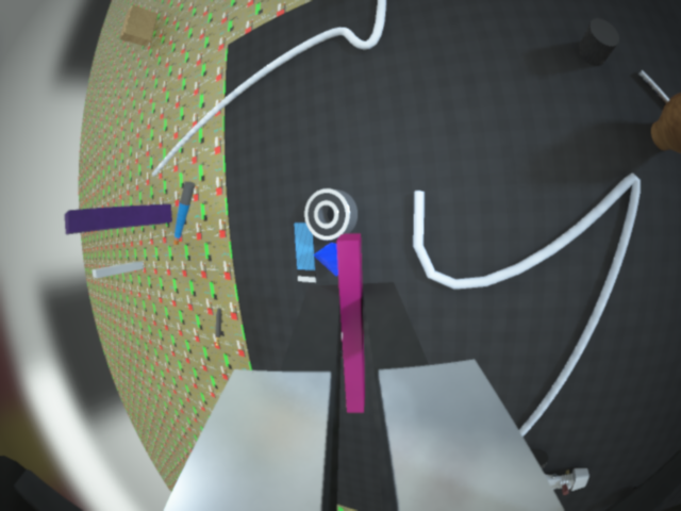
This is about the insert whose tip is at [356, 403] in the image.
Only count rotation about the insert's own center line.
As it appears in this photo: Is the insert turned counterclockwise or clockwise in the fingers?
Clockwise
